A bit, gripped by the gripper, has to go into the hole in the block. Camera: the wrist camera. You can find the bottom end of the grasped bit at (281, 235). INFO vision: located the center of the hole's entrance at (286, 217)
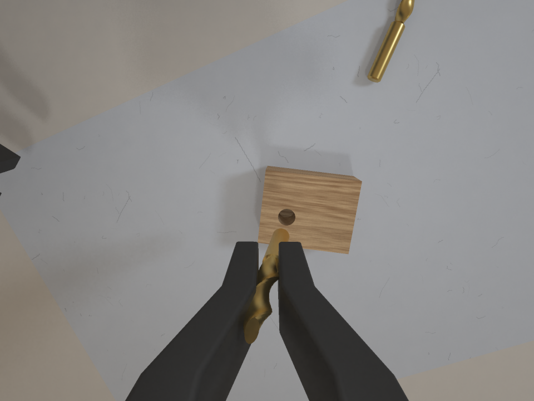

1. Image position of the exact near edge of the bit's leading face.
(281, 229)
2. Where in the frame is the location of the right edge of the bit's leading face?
(287, 236)
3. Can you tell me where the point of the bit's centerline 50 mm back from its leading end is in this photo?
(264, 289)
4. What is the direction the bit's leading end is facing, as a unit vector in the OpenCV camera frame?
[0.14, -0.24, 0.96]
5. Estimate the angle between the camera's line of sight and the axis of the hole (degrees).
16 degrees
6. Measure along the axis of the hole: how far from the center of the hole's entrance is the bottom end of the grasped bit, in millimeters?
32.7 mm
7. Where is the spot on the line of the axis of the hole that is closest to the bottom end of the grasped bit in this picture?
(287, 236)
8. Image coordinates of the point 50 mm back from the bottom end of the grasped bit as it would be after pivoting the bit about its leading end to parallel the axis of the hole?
(279, 288)
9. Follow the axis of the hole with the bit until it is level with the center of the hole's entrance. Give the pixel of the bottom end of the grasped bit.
(281, 217)
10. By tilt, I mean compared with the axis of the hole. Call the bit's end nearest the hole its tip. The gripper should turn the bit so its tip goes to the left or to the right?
So the tip goes to the left.
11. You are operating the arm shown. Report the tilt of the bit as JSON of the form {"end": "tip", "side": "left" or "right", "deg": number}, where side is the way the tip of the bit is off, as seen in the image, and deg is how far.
{"end": "tip", "side": "right", "deg": 6}
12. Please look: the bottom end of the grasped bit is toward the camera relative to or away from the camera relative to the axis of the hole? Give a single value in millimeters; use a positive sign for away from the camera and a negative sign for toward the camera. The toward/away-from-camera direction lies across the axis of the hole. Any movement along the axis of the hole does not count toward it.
-0.1
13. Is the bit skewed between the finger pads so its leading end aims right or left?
right
